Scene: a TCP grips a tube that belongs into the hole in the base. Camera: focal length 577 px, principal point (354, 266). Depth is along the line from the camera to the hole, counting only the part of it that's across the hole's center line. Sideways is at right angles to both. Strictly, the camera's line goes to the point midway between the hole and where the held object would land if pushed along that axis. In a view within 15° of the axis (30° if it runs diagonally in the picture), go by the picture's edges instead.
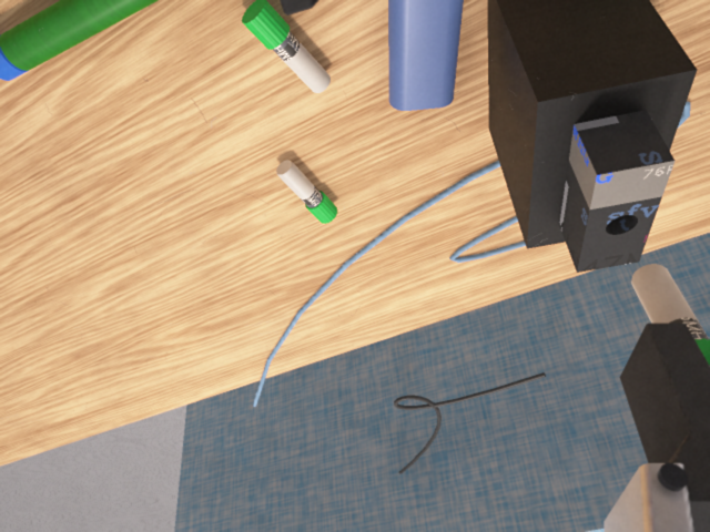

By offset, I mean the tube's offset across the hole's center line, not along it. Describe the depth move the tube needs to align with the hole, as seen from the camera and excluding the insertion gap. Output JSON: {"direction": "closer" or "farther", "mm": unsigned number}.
{"direction": "farther", "mm": 18.0}

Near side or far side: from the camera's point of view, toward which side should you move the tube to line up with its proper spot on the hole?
Far side

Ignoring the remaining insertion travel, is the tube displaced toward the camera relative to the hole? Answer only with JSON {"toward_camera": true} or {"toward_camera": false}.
{"toward_camera": true}

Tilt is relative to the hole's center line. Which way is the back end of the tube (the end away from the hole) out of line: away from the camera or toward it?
Toward it

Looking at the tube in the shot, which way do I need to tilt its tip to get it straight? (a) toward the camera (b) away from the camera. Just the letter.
a

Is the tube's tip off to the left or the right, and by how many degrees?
The left, 3°

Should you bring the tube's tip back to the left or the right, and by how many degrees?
The right, 3°
